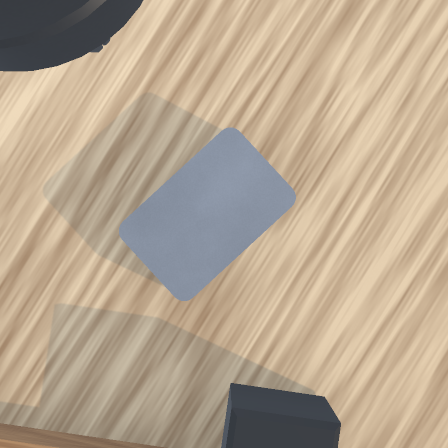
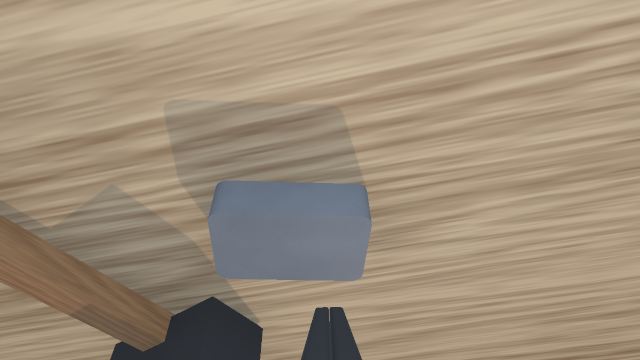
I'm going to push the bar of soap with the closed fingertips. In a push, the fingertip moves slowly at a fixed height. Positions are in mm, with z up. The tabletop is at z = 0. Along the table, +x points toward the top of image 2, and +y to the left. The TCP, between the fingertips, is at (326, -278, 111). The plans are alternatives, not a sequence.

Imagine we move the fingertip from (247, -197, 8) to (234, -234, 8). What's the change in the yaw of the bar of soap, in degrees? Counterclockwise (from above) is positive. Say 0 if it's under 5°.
13

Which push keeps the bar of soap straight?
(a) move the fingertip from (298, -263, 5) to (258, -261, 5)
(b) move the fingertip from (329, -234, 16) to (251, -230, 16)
(a)

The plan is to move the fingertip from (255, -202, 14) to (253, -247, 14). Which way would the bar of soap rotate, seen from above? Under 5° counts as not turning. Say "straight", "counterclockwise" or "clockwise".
straight
